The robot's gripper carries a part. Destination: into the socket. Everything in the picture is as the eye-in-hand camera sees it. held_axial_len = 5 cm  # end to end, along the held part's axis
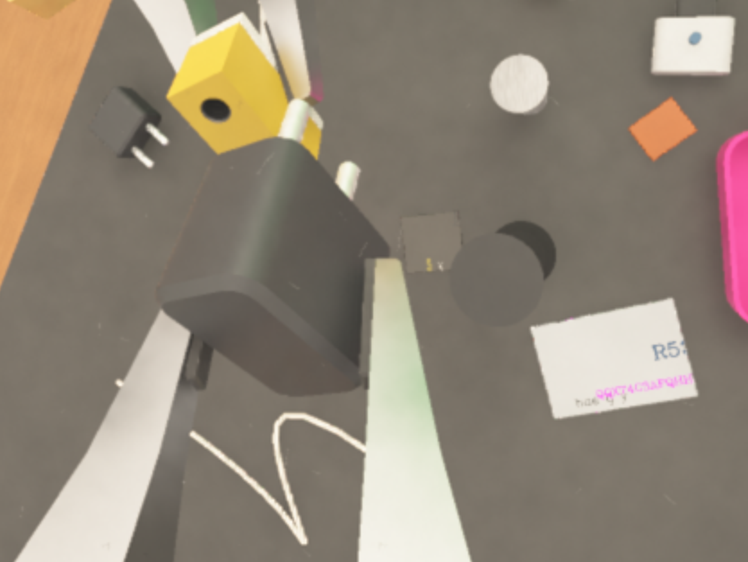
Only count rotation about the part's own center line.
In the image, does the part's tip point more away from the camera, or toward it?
Away
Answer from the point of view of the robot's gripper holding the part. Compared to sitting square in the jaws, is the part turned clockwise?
No
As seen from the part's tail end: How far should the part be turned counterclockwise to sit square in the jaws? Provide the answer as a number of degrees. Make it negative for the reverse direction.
-26
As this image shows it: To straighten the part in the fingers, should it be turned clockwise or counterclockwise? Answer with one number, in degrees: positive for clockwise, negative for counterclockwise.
26
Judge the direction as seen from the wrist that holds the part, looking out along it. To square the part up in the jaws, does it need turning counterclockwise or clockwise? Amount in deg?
Clockwise, 26°
